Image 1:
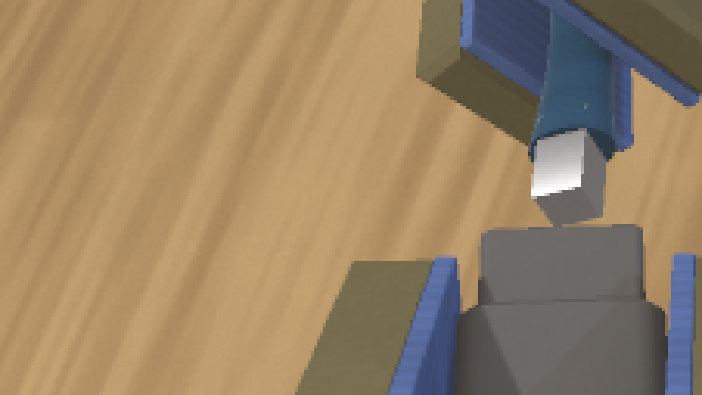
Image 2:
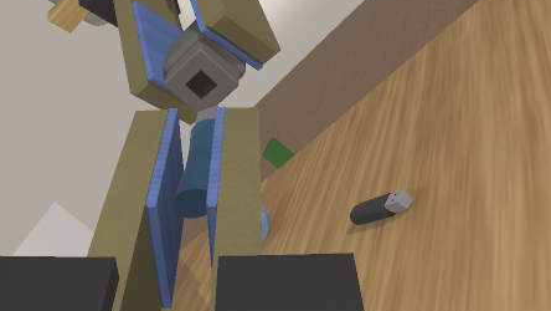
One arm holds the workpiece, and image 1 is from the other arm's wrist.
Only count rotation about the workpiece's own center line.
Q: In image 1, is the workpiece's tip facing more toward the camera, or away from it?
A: toward

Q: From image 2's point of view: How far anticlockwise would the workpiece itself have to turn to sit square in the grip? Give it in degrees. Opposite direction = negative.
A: -21.7
